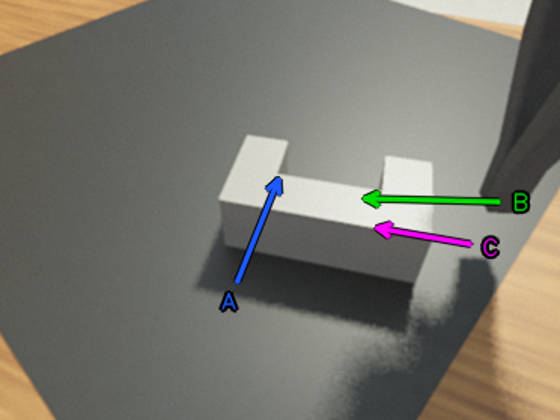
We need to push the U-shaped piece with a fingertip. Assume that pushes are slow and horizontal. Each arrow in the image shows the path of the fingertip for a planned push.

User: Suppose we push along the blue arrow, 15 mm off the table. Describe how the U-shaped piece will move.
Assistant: It slides, and turns clockwise by about 40° (seen from above).
